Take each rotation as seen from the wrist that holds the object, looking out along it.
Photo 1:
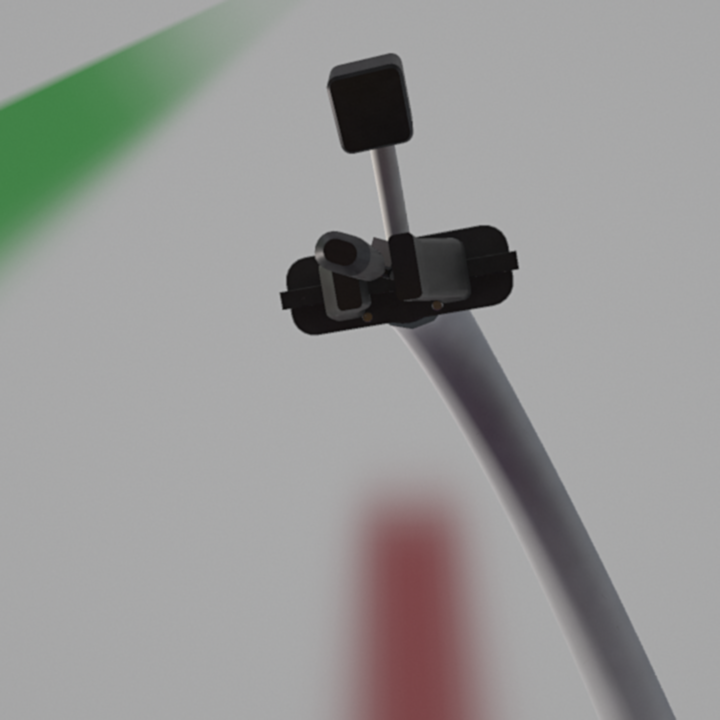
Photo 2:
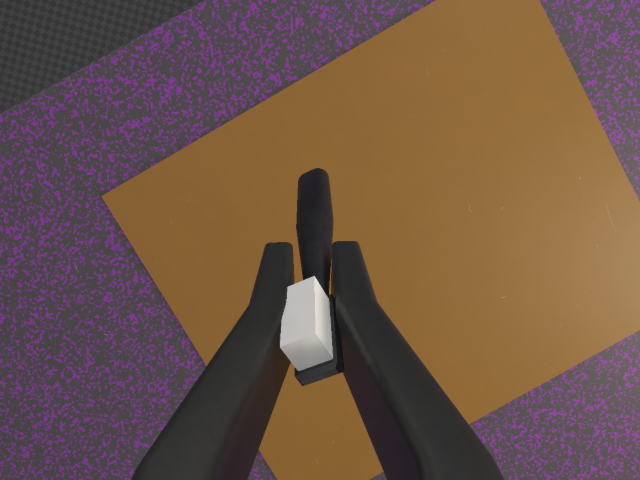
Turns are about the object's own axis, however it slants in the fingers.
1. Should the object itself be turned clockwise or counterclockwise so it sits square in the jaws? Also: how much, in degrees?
clockwise, 26 degrees

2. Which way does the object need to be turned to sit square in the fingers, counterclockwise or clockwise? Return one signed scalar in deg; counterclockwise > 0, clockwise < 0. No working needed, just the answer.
-26
